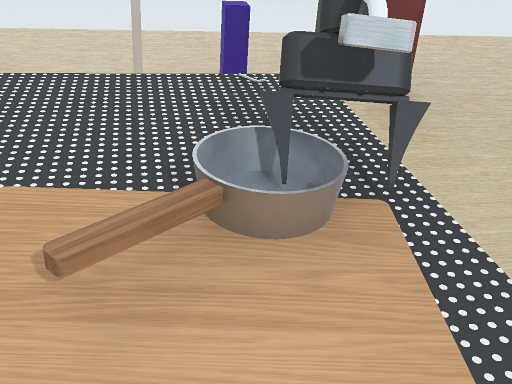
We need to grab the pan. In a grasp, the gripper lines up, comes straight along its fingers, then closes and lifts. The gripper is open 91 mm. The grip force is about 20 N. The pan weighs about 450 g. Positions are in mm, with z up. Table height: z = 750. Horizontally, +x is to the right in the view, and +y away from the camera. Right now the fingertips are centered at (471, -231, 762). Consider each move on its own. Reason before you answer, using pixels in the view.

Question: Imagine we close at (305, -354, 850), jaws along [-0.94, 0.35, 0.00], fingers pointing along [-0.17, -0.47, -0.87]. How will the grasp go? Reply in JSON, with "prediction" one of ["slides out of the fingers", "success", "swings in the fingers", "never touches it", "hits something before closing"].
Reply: Open fingertips: (53, 129) and (181, 158)
Their height above the table: 100 mm
Way in: clear.
Between the pads: nothing. They close 65 mm short of it.
Answer: {"prediction": "never touches it"}

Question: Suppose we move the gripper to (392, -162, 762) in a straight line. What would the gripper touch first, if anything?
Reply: Path of the gripper's tip: (336, 188) to (249, 150)
Height above the table: 12 mm to 12 mm
After 27 mm, a finger hits the pan at (251, 127).
Answer: The pan
